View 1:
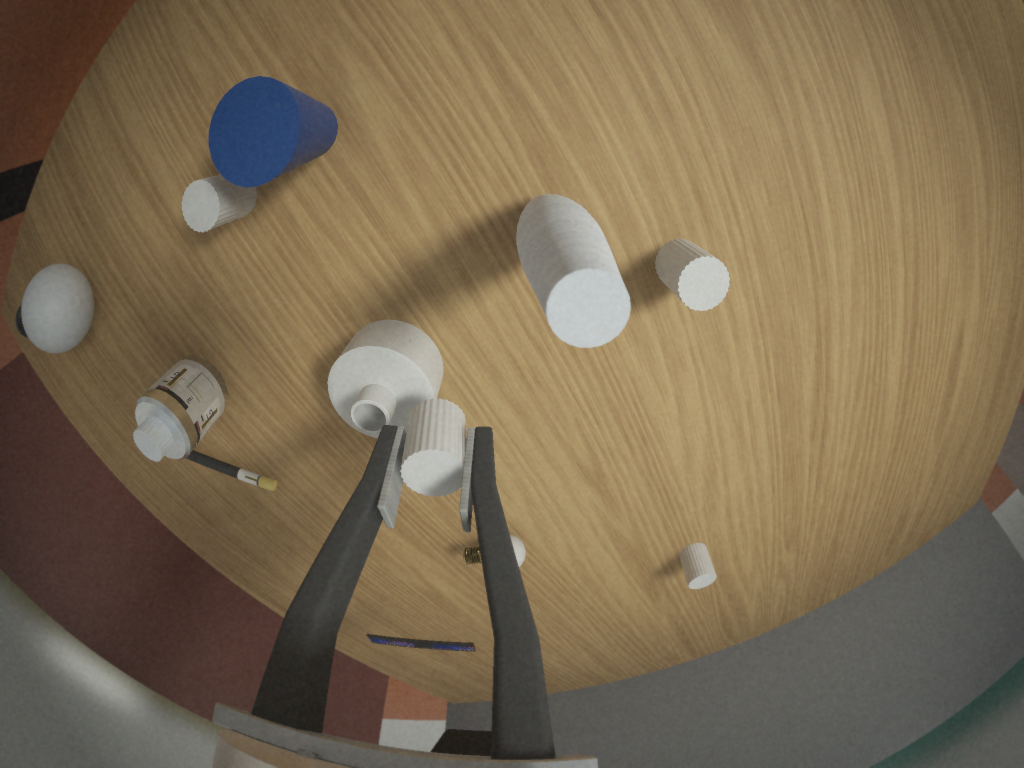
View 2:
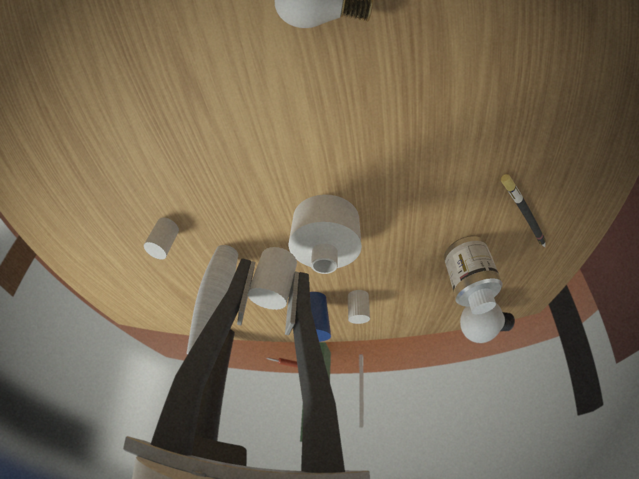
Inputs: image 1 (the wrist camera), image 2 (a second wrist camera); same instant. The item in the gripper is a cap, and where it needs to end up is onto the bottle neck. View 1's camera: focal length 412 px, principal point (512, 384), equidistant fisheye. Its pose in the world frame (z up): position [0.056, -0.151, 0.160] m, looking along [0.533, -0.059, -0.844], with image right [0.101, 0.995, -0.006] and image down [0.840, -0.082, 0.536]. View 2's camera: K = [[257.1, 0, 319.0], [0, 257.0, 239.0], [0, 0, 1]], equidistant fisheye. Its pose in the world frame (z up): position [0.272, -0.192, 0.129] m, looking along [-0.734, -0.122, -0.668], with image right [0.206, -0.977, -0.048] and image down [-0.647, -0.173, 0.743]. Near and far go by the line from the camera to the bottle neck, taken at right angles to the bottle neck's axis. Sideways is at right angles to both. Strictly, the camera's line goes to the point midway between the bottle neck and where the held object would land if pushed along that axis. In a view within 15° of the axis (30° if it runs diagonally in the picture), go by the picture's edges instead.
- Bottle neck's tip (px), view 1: (369, 417)
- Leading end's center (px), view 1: (437, 421)
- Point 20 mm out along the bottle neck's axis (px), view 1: (354, 450)
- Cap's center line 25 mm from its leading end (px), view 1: (434, 467)
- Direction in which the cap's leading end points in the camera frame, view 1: [-0.10, -0.54, 0.84]
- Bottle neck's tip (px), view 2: (324, 266)
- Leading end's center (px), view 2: (279, 259)
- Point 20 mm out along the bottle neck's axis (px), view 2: (322, 294)
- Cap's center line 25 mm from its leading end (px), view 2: (268, 294)
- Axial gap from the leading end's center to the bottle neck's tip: 2.3 mm
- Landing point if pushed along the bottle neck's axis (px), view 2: (279, 256)
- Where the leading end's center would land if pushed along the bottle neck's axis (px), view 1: (438, 418)

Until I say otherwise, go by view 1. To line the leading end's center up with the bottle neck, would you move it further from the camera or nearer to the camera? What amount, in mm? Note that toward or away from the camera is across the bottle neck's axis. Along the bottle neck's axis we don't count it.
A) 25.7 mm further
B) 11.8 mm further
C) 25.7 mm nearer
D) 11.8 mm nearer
B

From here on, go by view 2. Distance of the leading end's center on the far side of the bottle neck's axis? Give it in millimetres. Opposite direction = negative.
-5.1

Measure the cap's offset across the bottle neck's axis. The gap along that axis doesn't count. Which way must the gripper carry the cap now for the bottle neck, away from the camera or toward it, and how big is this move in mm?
Away from the camera, 5.1 mm.

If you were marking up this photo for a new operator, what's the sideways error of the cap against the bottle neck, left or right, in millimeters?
Left, 27.7 mm

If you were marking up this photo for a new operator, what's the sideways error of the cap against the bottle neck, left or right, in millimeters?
Left, 27.7 mm
